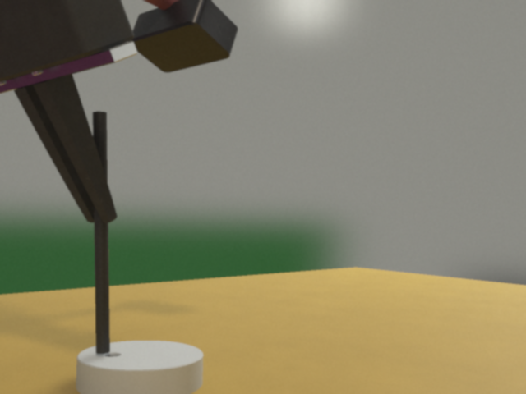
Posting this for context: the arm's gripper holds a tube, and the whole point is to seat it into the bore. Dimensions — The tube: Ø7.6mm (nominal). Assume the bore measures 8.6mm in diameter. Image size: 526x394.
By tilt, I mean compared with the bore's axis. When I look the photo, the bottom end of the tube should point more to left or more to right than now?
left
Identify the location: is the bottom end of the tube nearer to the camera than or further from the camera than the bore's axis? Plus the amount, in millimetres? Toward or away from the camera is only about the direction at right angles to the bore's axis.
Can't tell exactly from this view: somewhere between 7 mm nearer and 4 mm further. A closer look or another angle would help.
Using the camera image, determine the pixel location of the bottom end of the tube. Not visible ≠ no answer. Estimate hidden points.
[102, 352]
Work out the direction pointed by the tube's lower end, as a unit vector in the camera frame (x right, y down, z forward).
[0.01, 1.00, 0.00]
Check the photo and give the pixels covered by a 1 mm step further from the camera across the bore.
0.4
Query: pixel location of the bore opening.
[112, 354]
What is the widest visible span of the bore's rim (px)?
16 px
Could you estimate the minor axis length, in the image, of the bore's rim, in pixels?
4 px
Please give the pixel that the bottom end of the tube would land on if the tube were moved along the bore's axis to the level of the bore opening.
[102, 355]
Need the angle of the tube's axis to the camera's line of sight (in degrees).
76.2°
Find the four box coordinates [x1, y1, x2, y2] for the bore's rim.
[104, 352, 120, 356]
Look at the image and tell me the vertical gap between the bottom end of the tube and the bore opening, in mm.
2 mm
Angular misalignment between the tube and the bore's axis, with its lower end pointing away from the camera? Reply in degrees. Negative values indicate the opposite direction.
0.7
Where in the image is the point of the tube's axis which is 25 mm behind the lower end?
[102, 306]
